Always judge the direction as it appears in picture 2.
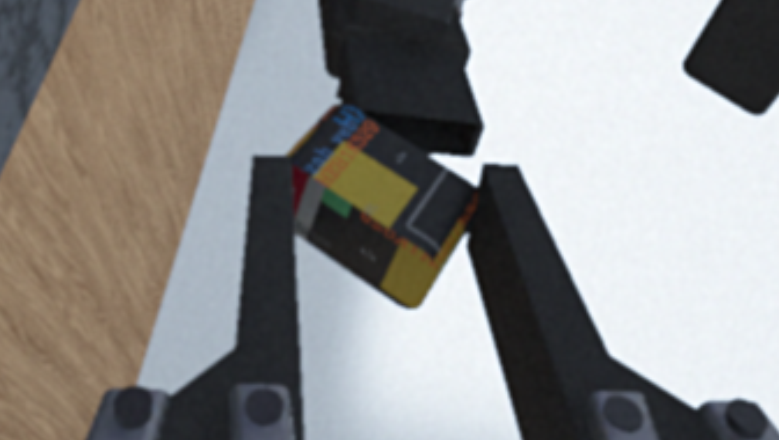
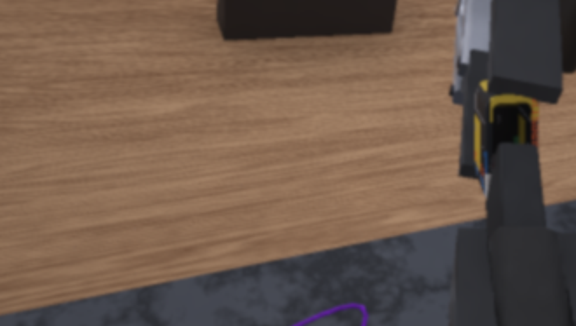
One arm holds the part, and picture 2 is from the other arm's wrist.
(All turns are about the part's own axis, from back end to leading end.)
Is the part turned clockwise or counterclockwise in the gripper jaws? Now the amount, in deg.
9.9 degrees counterclockwise
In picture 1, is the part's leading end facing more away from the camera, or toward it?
away
